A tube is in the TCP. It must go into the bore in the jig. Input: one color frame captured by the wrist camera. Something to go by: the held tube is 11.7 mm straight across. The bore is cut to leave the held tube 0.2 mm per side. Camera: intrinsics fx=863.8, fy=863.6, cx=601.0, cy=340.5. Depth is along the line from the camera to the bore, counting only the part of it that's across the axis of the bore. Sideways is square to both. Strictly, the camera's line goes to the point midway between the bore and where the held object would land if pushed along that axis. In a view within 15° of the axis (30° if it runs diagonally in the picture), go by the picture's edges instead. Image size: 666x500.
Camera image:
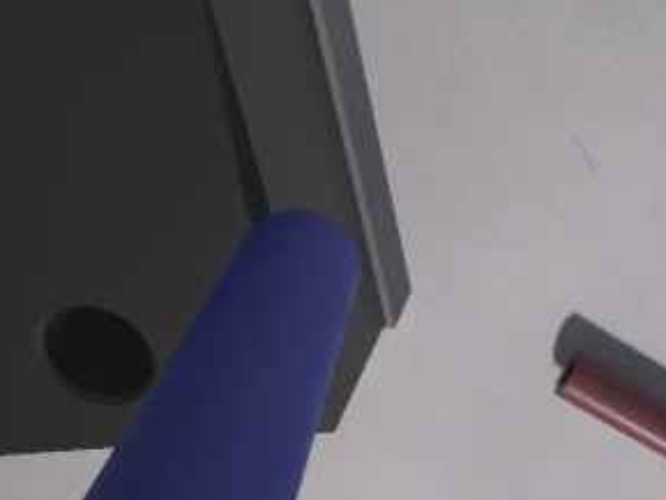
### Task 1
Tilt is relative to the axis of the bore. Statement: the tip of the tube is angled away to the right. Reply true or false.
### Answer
false

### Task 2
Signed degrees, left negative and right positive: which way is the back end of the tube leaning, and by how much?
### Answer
+5°

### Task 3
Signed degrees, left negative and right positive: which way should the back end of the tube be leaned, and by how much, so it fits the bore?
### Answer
-5°

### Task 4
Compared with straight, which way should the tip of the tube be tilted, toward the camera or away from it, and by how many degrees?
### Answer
Toward the camera, 6°

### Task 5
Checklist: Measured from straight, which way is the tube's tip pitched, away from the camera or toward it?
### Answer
The tip is pitched 6° away from the camera.

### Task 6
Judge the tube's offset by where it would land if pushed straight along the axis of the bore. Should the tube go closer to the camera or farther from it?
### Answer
Farther

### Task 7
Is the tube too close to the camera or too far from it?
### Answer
Too close

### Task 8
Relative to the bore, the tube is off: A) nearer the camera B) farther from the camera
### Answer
A

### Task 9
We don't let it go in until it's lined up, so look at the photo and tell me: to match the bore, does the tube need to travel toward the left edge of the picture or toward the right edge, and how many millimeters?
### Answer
Toward the left edge, 9.3 mm

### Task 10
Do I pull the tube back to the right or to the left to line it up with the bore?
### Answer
left

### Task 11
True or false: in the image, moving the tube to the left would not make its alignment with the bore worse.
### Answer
True
